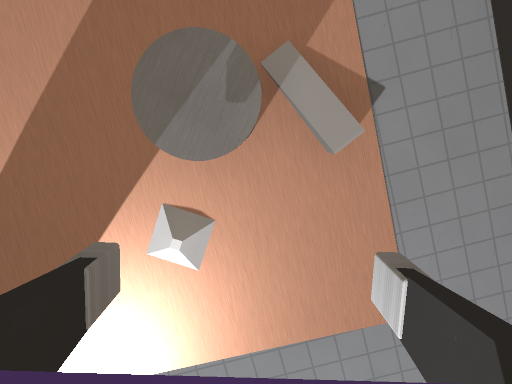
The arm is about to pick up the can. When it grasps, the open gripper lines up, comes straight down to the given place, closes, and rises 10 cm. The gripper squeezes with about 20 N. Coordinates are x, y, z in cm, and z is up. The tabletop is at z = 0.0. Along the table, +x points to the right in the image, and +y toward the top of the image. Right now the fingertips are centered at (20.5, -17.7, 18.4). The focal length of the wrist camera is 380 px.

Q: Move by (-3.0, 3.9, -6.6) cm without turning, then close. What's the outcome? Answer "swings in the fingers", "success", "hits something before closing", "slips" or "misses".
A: slips
